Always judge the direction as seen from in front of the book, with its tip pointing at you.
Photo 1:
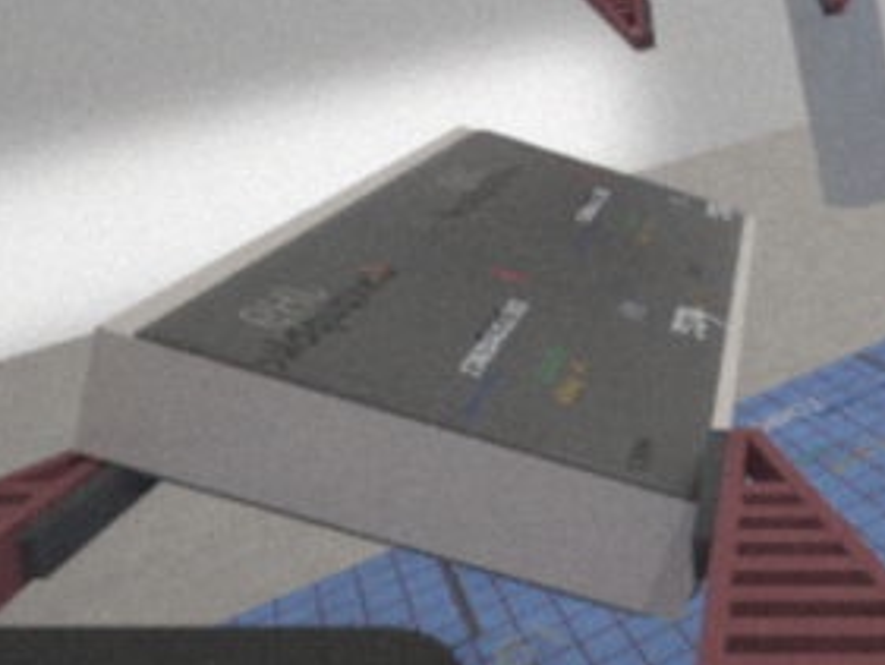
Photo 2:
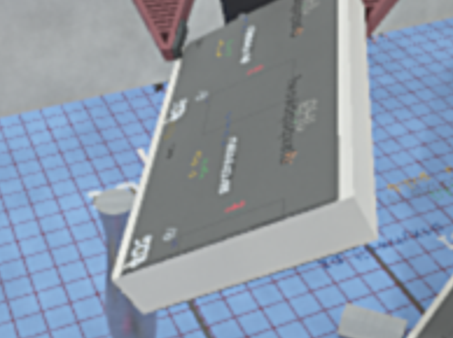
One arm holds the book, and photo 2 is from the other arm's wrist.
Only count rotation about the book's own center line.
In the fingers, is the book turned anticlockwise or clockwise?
Anticlockwise

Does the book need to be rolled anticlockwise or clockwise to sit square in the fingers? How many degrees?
Clockwise, 18.6 degrees

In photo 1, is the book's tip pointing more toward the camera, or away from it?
Away
